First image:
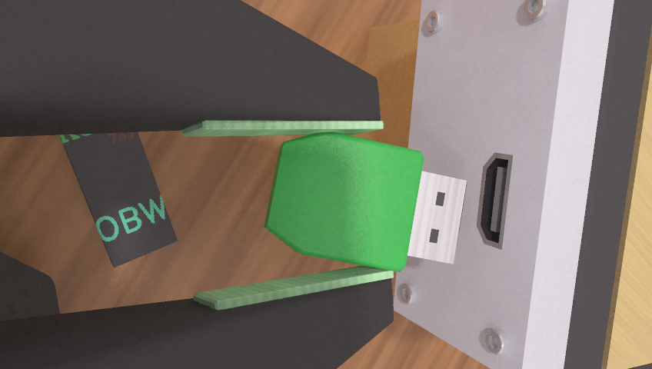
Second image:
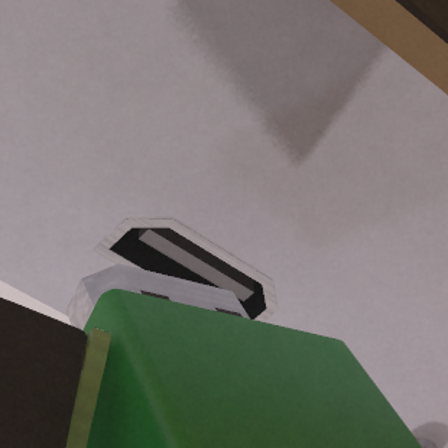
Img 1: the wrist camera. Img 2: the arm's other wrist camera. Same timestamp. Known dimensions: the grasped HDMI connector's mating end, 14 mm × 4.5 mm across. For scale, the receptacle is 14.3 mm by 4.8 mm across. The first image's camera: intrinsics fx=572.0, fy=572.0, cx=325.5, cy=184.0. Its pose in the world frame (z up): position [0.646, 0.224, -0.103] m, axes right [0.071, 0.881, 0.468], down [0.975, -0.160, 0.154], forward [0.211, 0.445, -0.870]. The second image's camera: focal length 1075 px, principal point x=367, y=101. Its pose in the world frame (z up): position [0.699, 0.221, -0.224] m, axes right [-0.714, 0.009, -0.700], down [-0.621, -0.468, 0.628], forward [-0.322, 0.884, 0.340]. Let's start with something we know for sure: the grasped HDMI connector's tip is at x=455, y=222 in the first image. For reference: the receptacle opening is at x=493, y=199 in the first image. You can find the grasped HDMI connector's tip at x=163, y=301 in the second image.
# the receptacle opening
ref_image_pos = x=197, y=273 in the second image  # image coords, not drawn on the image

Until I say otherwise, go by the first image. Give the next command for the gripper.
Tilt the grasped HDMI connector's tail end 13° down in the image and 18° towards the camera, pivoting on its leading end. Roll it 11° clockwise, as seen from its tail end. Move the grasped HDMI connector 3.7 mm up in the image and 2.0 mm towards the camera. Then push it straight in.
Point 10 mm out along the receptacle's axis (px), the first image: x=447, y=200
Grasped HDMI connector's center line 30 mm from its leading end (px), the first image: x=282, y=187
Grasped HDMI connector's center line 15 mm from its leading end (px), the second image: x=231, y=427
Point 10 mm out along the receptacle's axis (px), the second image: x=194, y=365
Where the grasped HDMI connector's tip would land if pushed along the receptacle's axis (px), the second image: x=167, y=241
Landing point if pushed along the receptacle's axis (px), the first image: x=485, y=221
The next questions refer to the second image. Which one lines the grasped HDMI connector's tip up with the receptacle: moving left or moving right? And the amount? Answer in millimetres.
Right, 2.5 mm
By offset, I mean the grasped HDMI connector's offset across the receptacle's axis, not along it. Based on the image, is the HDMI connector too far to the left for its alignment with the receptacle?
Yes
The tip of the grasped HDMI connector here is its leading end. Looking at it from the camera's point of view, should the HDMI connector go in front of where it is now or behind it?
behind
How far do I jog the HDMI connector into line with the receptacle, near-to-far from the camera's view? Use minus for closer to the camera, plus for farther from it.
+3.4 mm
